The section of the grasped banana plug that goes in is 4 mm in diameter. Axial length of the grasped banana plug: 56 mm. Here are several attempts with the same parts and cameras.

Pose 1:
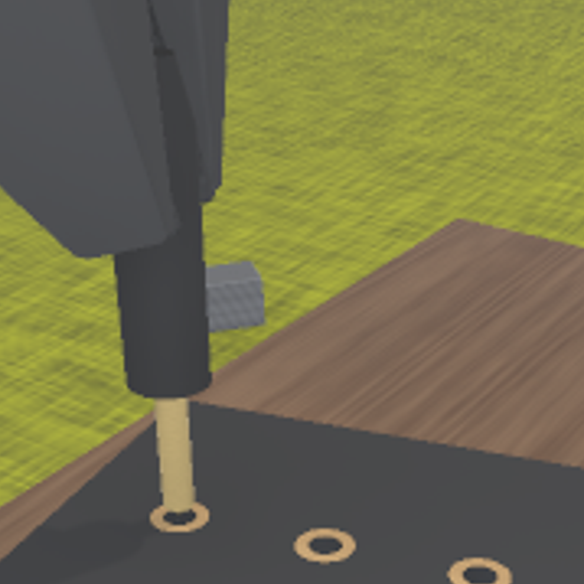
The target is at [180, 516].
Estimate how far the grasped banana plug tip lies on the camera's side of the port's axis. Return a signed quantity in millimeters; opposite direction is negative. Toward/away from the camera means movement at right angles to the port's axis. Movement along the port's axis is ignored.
0.0
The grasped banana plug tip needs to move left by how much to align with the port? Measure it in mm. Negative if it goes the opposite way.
0.0
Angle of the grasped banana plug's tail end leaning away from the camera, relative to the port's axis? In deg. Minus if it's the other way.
0
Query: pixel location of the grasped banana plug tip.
[179, 507]
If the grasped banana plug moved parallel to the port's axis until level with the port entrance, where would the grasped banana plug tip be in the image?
[180, 516]

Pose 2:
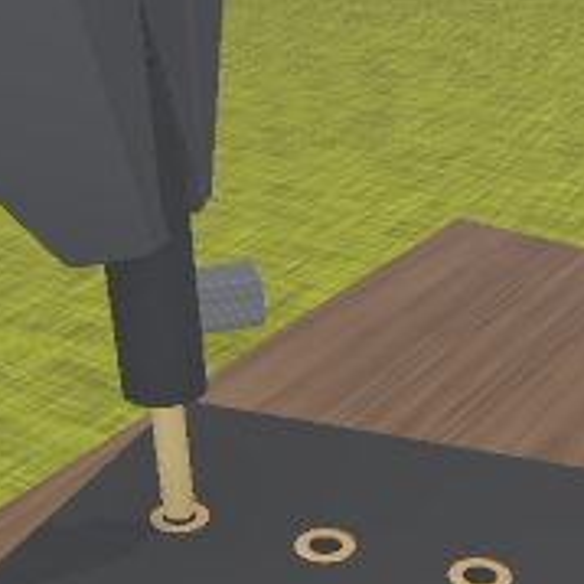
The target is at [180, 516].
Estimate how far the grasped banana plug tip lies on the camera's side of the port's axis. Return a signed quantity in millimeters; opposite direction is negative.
0.0
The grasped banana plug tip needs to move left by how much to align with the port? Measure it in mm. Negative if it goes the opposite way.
0.0
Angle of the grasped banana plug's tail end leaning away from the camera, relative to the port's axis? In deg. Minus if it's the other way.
1
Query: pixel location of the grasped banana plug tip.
[180, 515]
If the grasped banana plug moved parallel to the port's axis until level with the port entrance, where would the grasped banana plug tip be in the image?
[180, 516]

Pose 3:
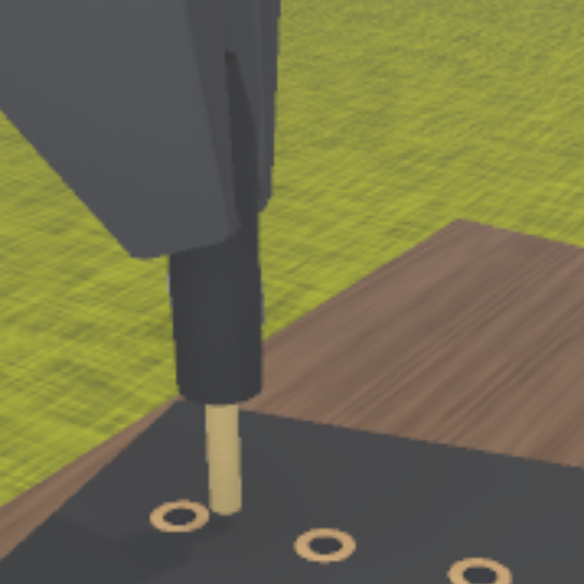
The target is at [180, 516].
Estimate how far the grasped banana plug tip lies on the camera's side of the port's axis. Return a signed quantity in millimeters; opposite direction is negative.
2.0
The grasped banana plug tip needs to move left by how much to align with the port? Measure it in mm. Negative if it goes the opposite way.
6.0
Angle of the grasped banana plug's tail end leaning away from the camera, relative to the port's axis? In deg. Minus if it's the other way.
-2
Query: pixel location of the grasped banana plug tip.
[226, 509]
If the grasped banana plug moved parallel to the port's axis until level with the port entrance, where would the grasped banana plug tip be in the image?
[227, 521]

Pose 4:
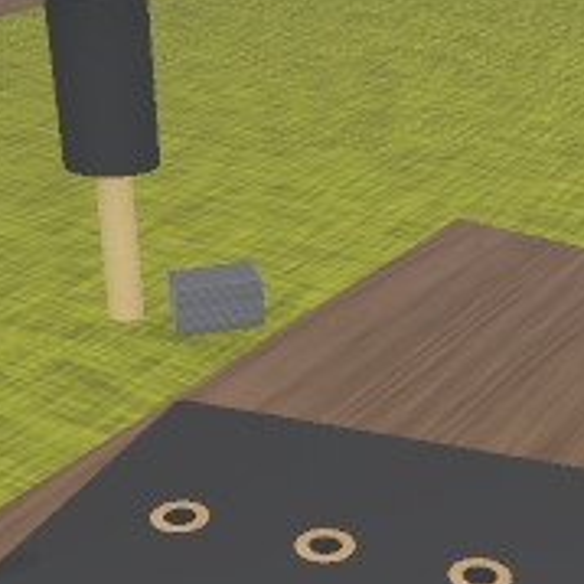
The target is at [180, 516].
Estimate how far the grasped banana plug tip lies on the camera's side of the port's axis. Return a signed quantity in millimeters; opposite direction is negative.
0.1
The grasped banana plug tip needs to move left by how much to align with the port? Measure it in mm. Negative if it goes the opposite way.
-4.2
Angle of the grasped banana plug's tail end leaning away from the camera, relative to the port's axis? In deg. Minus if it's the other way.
-1
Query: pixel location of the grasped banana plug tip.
[127, 319]
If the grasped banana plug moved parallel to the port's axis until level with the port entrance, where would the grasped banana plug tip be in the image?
[147, 520]

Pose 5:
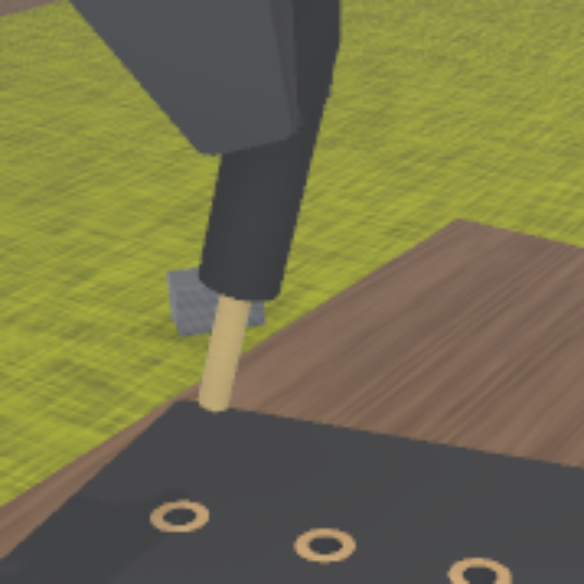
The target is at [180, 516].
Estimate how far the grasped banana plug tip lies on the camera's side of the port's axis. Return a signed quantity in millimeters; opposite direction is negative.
-8.4
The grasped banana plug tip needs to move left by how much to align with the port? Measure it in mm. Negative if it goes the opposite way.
5.2
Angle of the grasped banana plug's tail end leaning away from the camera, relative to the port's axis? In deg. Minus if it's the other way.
-4
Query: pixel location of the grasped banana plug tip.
[212, 406]
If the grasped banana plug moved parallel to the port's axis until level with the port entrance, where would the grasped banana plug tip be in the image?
[216, 482]

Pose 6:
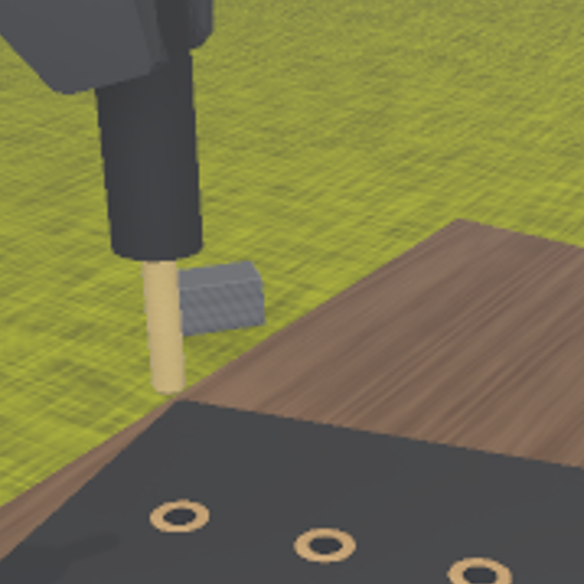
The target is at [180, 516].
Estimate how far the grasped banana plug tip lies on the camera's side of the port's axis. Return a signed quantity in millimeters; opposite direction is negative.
0.0
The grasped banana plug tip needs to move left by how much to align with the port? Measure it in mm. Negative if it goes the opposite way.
0.0
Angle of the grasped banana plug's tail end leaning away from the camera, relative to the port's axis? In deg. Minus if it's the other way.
0
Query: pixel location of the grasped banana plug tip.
[169, 389]
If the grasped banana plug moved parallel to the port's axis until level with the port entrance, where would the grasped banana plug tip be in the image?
[180, 516]
